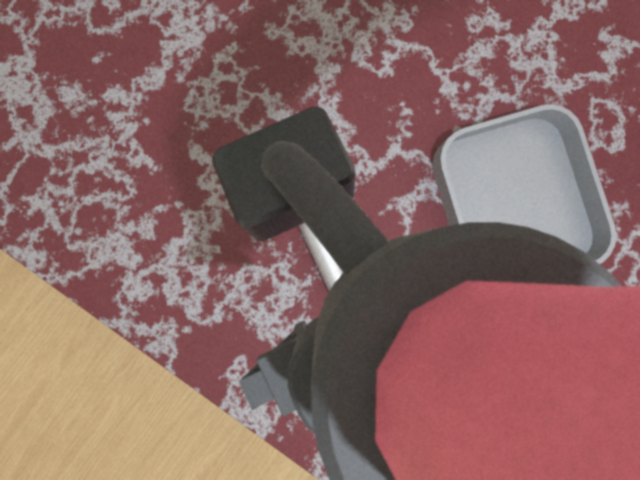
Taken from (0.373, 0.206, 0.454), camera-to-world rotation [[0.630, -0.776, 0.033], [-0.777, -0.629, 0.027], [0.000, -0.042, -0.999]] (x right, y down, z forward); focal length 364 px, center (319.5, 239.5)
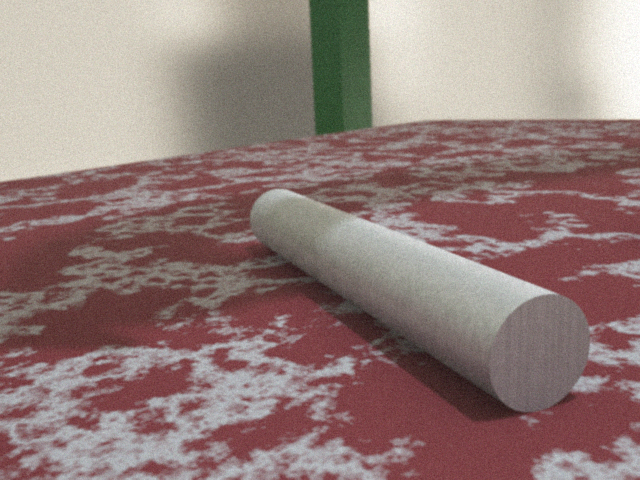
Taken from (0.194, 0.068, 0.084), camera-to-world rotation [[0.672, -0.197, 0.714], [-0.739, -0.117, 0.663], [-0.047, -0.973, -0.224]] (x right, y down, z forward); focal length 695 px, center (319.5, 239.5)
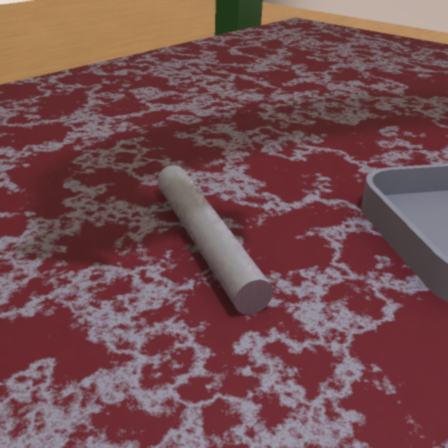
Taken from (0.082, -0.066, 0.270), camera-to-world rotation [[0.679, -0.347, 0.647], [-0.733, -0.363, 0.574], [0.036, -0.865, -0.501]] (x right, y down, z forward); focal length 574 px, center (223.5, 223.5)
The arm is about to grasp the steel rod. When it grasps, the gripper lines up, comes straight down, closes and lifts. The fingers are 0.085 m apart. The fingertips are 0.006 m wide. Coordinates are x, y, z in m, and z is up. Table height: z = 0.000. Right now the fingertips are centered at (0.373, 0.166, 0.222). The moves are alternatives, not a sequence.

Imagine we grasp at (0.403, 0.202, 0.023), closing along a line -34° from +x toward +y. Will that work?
No.

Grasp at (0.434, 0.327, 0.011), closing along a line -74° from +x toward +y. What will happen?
It slips out as the fingers close.

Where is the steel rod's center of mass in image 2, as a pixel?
(363, 262)

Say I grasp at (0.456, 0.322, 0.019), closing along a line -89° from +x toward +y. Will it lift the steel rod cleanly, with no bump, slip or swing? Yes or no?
No

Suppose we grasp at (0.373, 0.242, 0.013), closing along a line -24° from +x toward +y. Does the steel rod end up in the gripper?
Yes.

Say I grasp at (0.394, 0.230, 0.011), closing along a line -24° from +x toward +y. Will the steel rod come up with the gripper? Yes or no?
Yes
